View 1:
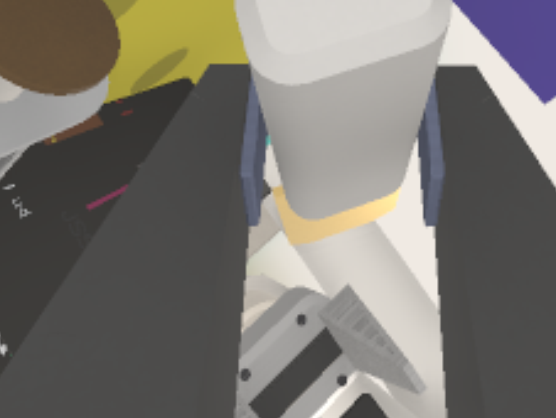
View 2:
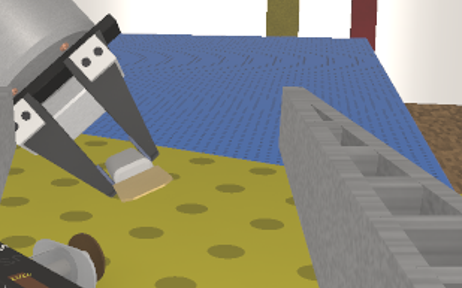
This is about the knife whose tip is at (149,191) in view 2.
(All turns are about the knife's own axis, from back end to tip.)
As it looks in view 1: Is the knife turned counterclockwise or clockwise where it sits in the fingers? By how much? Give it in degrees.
18 deg counterclockwise
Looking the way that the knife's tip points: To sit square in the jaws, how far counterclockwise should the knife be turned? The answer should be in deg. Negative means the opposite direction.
-18
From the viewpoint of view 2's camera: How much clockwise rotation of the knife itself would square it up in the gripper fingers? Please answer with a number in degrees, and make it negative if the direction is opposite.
-18
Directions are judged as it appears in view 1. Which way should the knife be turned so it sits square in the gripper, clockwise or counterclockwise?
Clockwise
